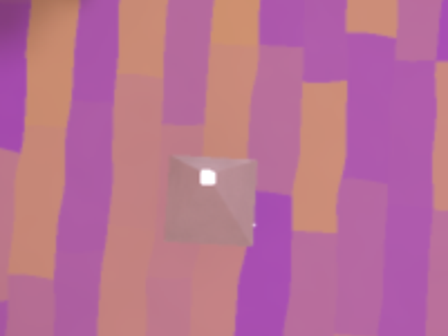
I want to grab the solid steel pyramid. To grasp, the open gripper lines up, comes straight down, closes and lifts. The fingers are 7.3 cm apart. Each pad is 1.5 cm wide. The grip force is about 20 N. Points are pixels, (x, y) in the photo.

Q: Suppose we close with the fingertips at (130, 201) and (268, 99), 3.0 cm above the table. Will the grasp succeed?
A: No.
